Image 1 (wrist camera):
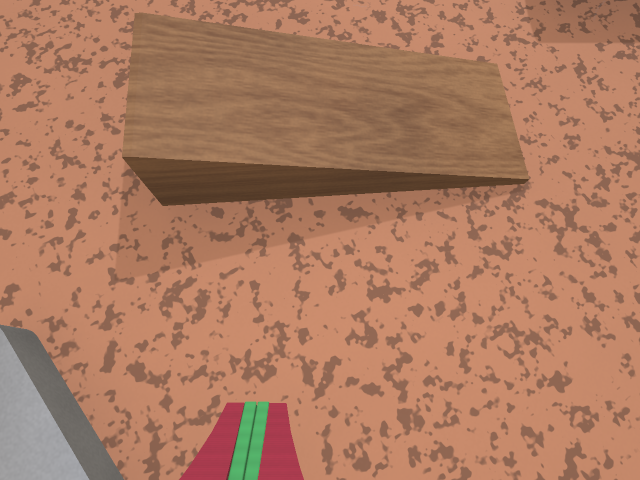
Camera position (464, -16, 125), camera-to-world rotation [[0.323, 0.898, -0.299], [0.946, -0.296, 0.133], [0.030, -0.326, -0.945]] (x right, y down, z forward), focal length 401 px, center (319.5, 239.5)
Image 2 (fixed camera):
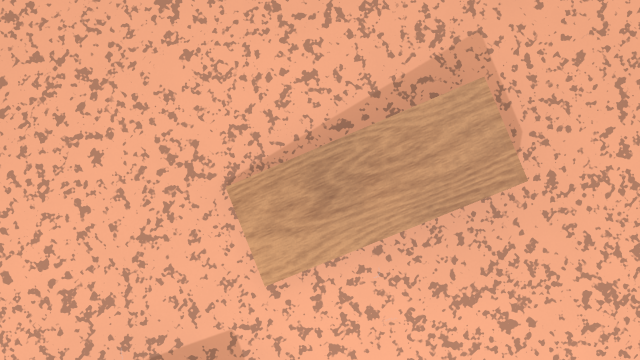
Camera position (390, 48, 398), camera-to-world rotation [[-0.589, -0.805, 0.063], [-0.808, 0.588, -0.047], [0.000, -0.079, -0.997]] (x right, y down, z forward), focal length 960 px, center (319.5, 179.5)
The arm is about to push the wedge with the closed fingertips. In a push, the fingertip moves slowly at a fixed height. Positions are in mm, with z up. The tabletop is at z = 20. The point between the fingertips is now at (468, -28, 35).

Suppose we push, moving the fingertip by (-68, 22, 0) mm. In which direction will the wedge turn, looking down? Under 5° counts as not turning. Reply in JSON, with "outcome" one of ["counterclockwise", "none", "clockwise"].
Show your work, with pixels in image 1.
The push goes from (257, 416) to (266, 122).
In image 1, it goes mostly up.
The center of mass is at (294, 117). Projected to the push's height, it's at (293, 103).
The push's line passes left of the center of mass.
Pushing up, left of the center of mass, turns it clockwise.
Answer: {"outcome": "clockwise"}
